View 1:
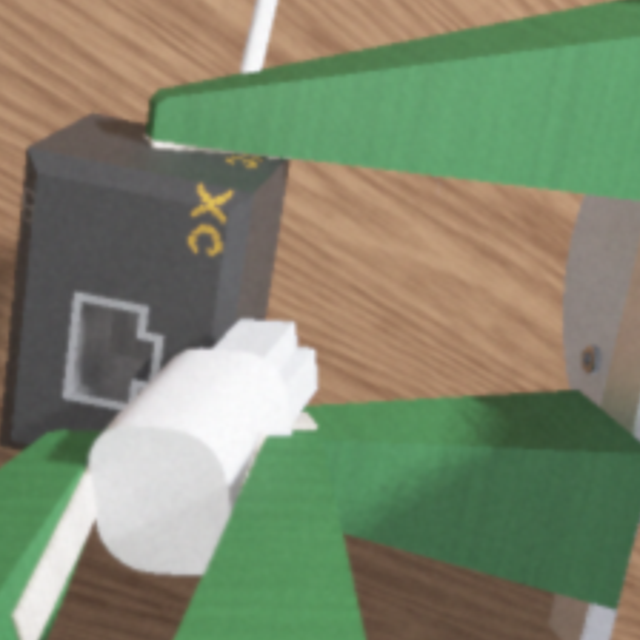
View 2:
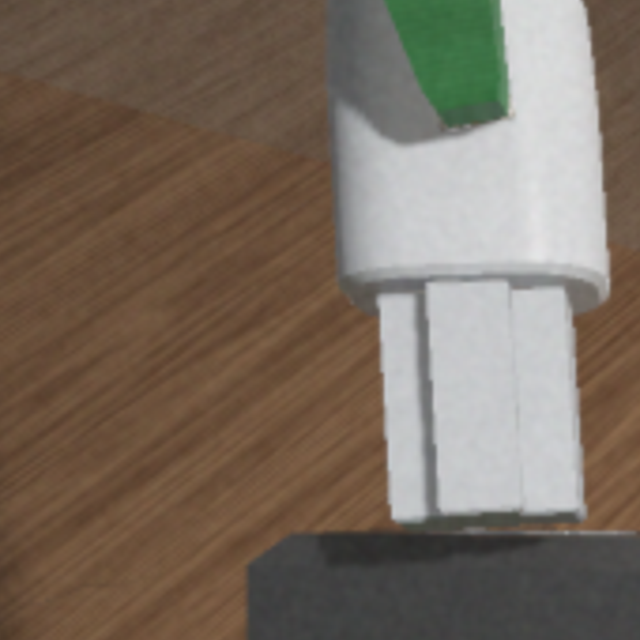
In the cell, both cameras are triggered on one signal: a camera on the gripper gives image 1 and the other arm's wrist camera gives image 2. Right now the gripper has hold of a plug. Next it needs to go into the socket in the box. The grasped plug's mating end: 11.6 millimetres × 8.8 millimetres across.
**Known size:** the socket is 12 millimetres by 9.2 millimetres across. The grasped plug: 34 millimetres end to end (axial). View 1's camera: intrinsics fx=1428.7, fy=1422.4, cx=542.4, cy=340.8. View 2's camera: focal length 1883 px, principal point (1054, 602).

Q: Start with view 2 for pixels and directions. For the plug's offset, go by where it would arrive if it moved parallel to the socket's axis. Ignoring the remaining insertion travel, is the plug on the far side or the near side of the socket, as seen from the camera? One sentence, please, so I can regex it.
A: It is on the near side.
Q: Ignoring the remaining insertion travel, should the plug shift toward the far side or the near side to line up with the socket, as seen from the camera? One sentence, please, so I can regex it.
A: It should shift toward the far side.
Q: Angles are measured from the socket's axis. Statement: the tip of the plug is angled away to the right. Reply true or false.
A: true
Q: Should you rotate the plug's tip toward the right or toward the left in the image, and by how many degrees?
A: Toward the left, 3°
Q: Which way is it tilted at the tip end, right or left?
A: right
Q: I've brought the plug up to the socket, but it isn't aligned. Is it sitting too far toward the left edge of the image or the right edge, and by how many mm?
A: The left edge, 3.2 mm
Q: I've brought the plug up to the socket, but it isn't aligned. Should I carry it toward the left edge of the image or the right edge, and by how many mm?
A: The right edge, 3.2 mm
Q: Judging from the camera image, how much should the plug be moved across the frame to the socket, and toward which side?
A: 3.2 mm toward the right
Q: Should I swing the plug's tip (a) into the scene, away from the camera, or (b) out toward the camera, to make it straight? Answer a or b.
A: a
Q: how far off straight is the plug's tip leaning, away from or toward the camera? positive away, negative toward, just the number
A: -8°
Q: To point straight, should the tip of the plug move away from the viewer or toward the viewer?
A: away
